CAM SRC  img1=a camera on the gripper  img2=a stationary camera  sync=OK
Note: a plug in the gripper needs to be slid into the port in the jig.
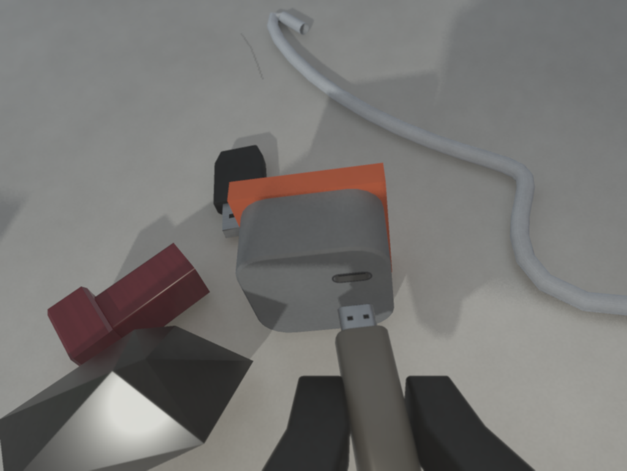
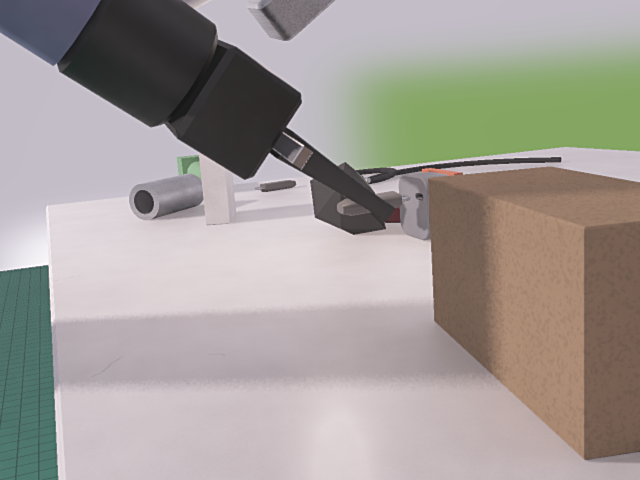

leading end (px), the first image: (355, 307)
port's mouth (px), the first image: (351, 277)
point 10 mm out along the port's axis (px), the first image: (354, 314)
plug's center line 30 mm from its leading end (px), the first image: (382, 442)
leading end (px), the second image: (406, 196)
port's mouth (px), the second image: (419, 196)
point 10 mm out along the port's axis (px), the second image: (404, 198)
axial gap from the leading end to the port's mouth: 0.86 cm
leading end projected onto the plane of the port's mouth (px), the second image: (419, 195)
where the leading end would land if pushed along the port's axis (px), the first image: (352, 275)
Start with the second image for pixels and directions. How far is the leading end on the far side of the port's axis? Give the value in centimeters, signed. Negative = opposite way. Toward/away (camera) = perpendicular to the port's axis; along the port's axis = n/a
-0.04
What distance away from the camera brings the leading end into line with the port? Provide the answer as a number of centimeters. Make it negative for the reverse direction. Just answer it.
0.04
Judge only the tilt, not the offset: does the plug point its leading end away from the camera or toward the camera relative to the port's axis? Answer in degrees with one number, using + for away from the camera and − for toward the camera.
6
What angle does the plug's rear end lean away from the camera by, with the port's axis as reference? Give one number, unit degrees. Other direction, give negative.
-6
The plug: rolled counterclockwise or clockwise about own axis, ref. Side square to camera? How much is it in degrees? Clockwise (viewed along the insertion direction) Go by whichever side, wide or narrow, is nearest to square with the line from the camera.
Hard to tell from this view: probably between 41 degrees clockwise and 7 degrees clockwise. I'd look again from closer, or from another side.
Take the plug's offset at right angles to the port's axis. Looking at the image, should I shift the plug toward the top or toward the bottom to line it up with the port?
Shift it toward the bottom of the image.
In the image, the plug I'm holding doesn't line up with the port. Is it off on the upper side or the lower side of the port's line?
upper
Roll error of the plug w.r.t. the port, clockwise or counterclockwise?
clockwise
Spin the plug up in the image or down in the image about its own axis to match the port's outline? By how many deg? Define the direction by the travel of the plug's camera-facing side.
up, 11 degrees
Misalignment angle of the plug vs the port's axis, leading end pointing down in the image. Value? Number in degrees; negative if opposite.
-2
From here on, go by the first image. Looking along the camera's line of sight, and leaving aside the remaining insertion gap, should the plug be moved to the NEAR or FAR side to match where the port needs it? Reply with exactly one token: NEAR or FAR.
FAR
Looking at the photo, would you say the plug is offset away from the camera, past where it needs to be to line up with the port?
No
